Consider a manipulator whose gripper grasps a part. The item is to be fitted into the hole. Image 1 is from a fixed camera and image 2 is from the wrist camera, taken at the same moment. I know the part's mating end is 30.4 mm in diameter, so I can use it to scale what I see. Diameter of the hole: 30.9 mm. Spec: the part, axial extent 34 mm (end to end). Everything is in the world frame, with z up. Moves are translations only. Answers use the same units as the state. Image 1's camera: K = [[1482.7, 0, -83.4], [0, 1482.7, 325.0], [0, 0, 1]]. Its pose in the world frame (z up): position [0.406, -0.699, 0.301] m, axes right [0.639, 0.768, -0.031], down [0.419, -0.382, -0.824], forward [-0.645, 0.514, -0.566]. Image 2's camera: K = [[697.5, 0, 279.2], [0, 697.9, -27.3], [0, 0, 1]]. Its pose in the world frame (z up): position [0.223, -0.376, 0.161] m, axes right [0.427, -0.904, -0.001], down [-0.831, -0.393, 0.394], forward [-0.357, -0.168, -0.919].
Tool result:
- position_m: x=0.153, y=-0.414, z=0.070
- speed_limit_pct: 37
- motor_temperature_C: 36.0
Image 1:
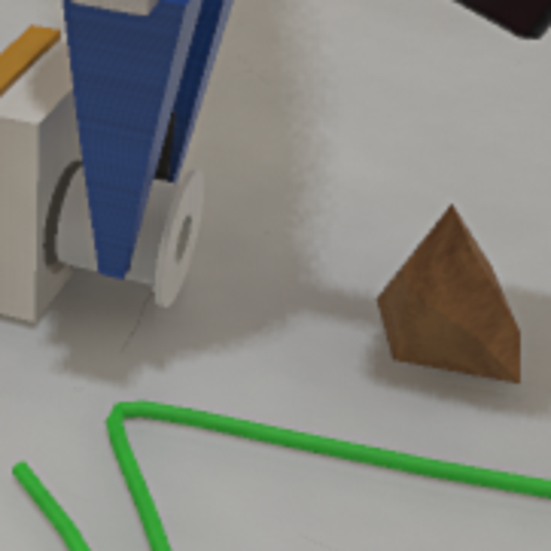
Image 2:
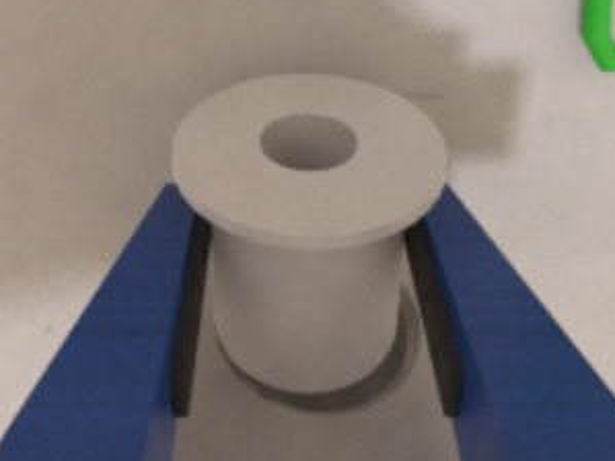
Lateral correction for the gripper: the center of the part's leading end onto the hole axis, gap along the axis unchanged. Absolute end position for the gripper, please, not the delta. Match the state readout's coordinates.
x=0.154, y=-0.416, z=0.070
